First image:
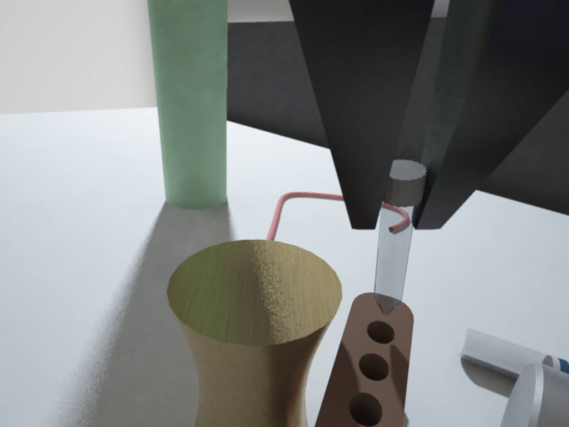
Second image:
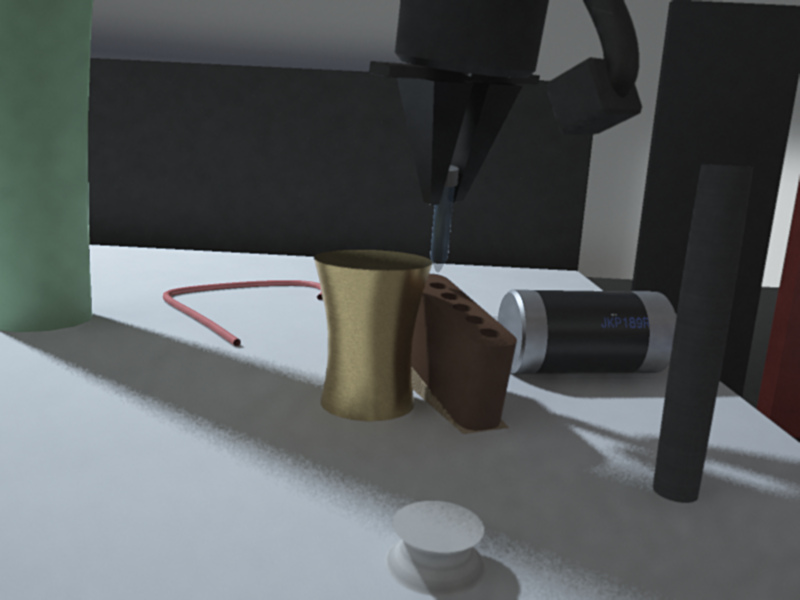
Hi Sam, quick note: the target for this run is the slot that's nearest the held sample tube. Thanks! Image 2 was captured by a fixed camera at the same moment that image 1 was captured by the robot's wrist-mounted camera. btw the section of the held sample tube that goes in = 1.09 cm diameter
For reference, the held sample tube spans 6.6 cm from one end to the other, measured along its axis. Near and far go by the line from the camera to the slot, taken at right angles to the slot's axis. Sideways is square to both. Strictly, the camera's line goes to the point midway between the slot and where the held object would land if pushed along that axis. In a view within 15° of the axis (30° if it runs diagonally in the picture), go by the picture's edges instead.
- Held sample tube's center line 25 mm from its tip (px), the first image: [391, 268]

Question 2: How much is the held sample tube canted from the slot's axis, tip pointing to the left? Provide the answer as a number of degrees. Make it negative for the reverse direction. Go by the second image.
-3

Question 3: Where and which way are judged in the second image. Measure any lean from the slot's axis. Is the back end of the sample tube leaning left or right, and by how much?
Left, 3°
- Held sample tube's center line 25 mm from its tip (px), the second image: [441, 234]
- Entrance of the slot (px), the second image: [438, 285]
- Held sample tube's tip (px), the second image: [437, 271]

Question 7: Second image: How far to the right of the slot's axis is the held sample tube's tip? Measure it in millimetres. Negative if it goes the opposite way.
-1.6

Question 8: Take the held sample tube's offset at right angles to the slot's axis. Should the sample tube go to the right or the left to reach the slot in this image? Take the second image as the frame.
The right
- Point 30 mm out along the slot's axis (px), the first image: [393, 280]

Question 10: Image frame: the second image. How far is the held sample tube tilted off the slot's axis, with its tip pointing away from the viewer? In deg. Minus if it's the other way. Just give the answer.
+4

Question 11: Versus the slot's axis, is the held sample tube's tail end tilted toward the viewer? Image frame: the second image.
Yes
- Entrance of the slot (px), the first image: [380, 331]
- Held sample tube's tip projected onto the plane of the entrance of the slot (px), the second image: [435, 283]
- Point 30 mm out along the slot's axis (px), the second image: [444, 240]
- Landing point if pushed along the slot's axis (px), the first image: [382, 325]
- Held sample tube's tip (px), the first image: [385, 312]
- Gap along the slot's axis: 8.2 mm

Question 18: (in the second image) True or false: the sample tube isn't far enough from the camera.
False

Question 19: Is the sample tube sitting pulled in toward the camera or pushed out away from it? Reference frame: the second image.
Pushed out away from the camera, 3.4 mm.
